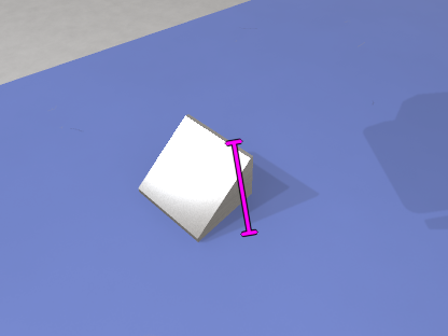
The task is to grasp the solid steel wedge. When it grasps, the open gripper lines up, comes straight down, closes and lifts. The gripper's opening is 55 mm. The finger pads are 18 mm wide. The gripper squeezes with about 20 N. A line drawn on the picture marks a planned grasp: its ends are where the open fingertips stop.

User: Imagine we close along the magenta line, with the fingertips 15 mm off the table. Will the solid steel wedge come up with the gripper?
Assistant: No.
